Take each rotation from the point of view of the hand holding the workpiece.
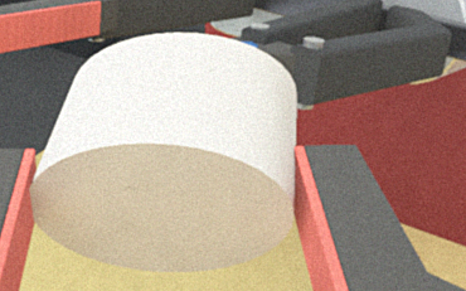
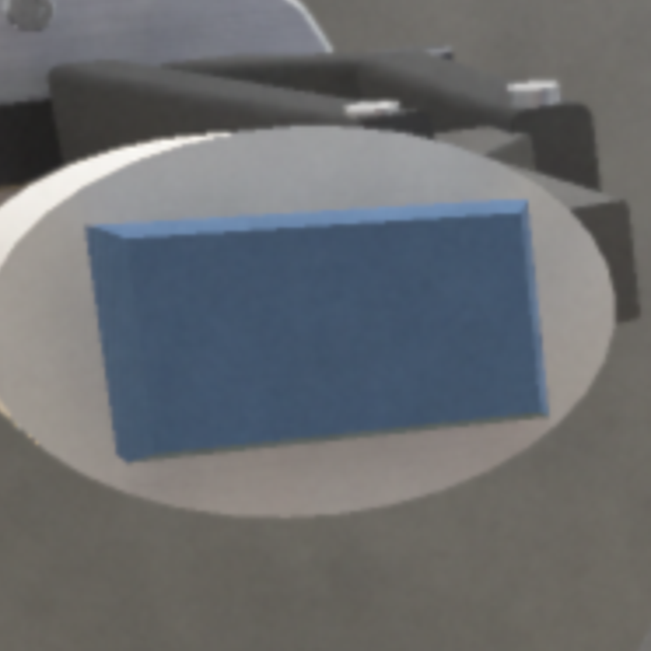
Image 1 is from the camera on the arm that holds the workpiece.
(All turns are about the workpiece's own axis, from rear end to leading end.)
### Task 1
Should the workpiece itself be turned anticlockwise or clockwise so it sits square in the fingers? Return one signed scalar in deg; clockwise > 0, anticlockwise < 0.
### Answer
4.8
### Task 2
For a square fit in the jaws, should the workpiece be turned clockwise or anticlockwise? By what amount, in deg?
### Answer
4.8° clockwise
